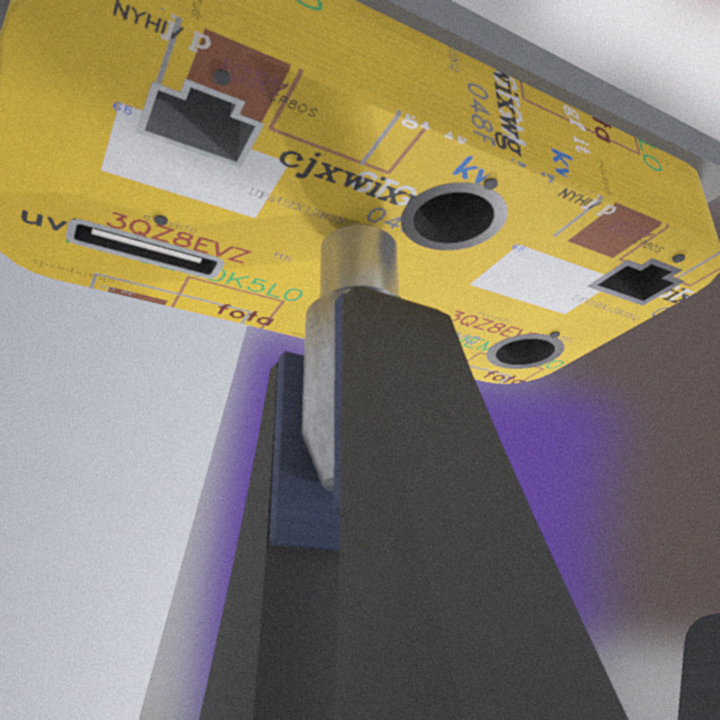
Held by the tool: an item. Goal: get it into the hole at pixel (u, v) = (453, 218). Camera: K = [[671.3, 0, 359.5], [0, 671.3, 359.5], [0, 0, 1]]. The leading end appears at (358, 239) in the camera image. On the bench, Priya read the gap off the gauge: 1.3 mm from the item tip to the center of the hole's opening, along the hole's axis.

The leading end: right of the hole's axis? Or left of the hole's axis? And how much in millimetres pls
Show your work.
Leading end at (358, 239), hole at (453, 218)
Gap along the axis ≈ 1.3 mm
Pushed straight in, it lands at (358, 233)
Its miss has a component of 95.5 px left
Scale that way ≈ 6.52 px/mm
Offset = 95.5 / 6.52 = 14.6 mm
=> left, 14.6 mm
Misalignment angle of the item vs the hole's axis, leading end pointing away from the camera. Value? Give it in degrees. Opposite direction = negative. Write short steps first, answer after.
If it were straight, the item would be seen about 53° from end-on
It's seen about 53° from end-on
Its rear end leans 53 - 53 = 0°
=> 0
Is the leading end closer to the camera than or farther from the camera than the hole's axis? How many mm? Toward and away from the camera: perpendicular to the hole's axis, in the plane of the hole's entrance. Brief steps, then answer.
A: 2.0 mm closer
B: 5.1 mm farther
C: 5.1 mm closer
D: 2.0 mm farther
Leading end at (358, 239), hole at (453, 218)
Gap along the axis ≈ 1.3 mm
Pushed straight in, it lands at (358, 233)
Its miss has a component of 8.0 px farther from the camera
Scale that way ≈ 4.07 px/mm
Offset = 8.0 / 4.07 = 2.0 mm
=> D
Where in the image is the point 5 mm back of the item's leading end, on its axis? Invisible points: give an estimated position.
(359, 266)
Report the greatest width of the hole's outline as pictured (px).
82 px
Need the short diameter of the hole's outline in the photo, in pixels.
51 px
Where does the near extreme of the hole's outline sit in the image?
(454, 191)
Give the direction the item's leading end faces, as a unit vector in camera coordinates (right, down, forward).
[-0.01, -0.89, 0.45]
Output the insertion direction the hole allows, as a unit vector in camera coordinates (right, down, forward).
[-0.01, -0.89, 0.45]
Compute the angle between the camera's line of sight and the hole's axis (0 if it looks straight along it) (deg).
52°
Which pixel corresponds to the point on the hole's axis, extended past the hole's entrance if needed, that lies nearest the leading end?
(454, 225)
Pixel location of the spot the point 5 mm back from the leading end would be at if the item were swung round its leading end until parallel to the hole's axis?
(359, 266)
